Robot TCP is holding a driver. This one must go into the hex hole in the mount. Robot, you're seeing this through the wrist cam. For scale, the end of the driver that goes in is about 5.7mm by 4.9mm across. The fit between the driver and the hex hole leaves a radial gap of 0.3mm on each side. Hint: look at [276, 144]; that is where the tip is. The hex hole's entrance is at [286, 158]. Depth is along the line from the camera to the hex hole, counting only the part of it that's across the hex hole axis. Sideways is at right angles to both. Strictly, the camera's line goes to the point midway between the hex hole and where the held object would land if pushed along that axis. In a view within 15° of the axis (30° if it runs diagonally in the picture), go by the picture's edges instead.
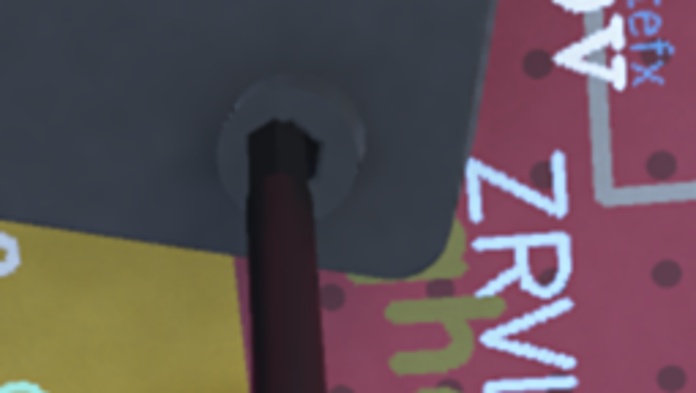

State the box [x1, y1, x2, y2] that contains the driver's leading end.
[247, 117, 305, 172]
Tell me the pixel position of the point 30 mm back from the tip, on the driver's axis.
[286, 334]
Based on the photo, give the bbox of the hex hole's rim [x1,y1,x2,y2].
[255, 125, 318, 190]
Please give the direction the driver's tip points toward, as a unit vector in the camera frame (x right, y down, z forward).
[0.06, -0.62, 0.78]
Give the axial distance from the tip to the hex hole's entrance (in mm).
4 mm
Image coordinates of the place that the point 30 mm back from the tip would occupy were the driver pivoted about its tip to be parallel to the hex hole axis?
[223, 254]
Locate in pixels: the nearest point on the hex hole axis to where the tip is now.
[280, 172]
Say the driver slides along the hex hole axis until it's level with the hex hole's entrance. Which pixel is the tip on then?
[282, 130]
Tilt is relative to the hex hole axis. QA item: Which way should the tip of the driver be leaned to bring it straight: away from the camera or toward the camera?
The tip should be leaned 8.2° away from the camera.
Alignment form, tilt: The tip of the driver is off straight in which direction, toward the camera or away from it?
The tip is off straight by 8.2° toward the camera.
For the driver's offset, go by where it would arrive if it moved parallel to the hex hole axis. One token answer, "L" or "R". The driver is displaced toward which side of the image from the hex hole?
L
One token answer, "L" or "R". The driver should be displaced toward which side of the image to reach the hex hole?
R
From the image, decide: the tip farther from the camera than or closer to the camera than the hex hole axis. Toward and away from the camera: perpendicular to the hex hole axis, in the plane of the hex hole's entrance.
Closer
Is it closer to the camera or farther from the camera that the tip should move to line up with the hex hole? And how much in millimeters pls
Farther, 2 mm
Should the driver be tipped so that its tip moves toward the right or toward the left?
Its tip should move toward the right.
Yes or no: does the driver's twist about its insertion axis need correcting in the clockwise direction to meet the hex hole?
Yes
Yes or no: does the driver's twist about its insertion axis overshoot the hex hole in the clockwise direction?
No
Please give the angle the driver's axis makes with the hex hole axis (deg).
16.0°
